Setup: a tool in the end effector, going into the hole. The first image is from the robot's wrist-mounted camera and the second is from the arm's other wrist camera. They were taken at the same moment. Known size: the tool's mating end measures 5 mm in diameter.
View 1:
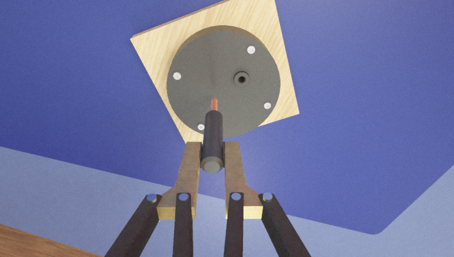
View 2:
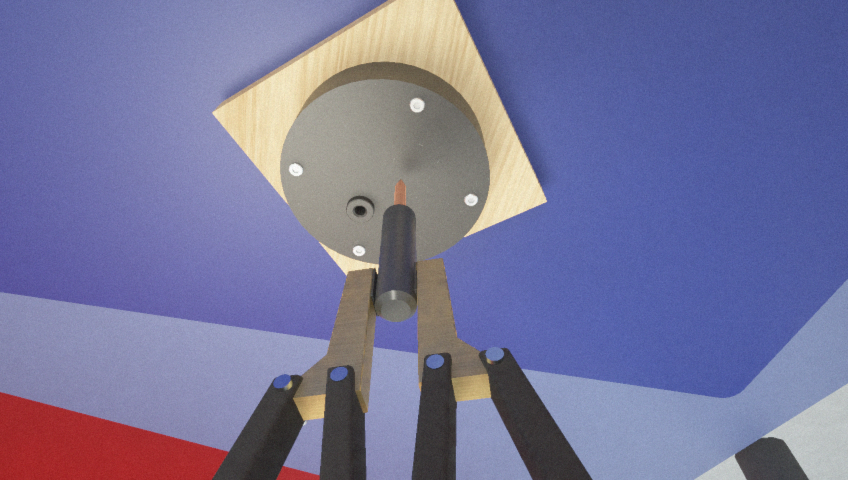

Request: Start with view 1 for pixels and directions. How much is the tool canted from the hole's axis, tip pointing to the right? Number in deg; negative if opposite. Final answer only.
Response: 2
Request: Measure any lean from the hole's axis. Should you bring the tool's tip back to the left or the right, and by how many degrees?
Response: The left, 2°
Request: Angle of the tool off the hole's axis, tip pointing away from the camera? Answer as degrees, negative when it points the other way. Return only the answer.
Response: -1
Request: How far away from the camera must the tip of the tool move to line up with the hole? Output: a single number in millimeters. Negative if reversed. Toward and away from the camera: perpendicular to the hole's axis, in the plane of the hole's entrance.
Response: -11
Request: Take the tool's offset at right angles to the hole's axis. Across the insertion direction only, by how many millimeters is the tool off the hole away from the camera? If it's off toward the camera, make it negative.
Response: +11 mm
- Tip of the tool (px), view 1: (214, 97)
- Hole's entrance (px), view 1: (241, 80)
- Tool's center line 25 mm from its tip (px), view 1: (214, 111)
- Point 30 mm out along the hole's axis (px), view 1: (245, 95)
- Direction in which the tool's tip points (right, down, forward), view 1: [-0.02, -0.56, 0.83]
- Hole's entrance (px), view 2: (359, 211)
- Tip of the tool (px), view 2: (400, 179)
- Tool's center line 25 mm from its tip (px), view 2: (399, 207)
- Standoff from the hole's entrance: 1 mm
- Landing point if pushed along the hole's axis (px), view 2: (401, 178)
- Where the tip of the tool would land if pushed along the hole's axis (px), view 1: (214, 96)
